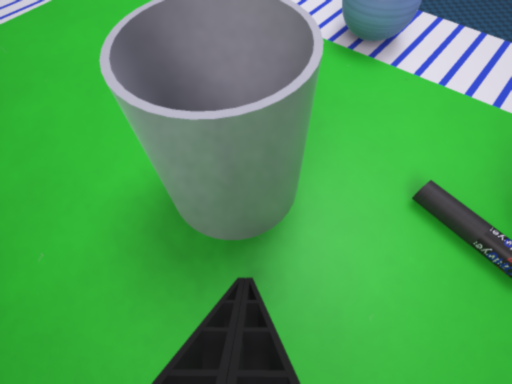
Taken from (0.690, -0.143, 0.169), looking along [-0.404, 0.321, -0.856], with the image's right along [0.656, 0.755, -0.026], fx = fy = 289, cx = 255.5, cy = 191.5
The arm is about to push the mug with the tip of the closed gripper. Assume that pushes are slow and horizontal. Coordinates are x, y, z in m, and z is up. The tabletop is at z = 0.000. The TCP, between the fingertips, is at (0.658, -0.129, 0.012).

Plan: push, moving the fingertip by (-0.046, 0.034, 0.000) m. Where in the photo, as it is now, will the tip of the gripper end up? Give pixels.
(240, 197)

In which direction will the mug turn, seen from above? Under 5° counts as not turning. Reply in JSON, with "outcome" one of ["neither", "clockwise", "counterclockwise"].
{"outcome": "neither"}
